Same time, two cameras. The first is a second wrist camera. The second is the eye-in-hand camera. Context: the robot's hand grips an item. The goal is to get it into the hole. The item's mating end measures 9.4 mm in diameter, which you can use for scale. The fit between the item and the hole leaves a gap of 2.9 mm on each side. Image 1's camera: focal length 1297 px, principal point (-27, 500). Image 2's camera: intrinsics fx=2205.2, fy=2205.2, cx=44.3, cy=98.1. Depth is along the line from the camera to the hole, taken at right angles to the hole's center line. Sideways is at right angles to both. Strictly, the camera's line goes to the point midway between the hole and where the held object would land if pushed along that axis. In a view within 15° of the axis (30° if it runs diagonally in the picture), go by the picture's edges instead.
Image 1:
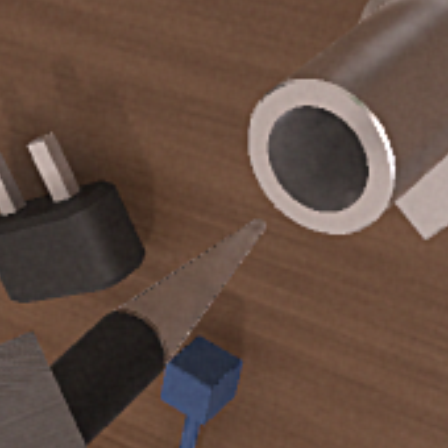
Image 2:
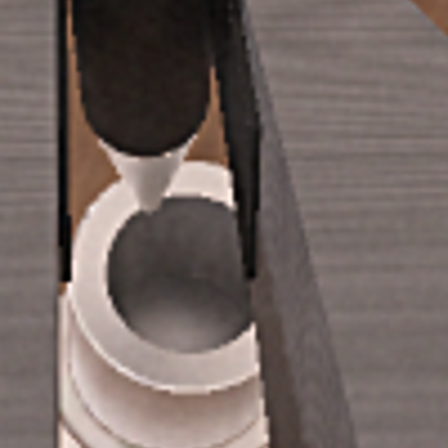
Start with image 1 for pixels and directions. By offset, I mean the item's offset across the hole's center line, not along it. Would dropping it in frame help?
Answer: No
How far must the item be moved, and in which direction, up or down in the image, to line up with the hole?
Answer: 1.7 mm up
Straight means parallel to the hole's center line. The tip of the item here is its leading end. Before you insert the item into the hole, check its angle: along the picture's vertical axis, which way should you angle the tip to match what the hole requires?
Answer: Down
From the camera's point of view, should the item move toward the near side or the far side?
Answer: Toward the near side.
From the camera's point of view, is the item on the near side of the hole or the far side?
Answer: The far side.
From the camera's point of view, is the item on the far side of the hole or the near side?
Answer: The far side
